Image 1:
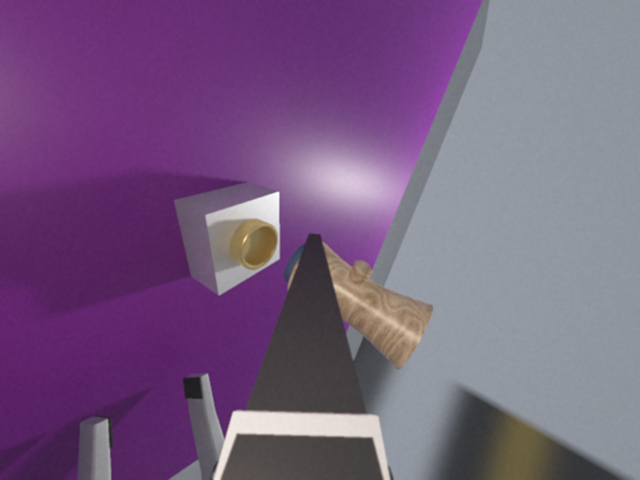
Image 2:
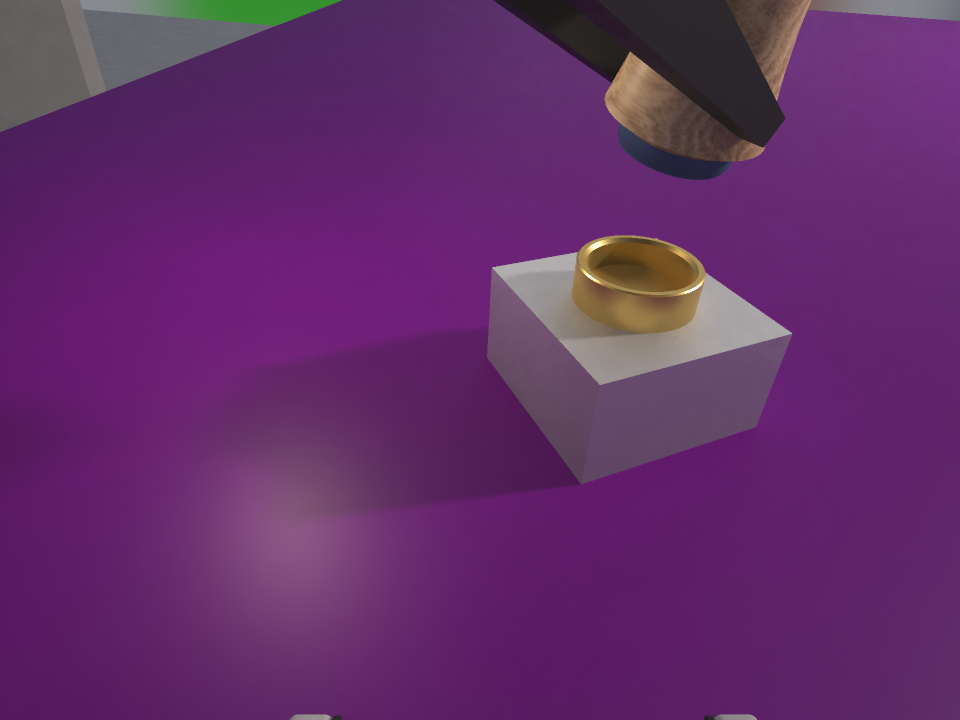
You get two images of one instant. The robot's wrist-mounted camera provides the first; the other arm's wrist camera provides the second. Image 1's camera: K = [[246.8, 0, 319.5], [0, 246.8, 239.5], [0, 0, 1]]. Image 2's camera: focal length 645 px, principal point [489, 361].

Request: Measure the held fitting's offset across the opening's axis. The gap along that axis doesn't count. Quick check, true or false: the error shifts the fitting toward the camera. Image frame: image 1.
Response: False
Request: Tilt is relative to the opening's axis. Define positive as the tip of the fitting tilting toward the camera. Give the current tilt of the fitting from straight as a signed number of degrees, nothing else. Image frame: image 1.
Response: 10
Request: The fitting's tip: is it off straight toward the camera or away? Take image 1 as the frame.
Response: Toward, by 10°.
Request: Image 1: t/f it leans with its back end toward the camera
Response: false
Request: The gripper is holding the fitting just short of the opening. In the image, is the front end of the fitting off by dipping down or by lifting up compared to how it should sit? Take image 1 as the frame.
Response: up
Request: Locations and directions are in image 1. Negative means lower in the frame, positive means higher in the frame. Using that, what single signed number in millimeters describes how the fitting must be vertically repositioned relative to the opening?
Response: -2 mm
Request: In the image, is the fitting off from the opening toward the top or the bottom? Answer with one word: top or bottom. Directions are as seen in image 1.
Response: top
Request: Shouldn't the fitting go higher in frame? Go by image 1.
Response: No
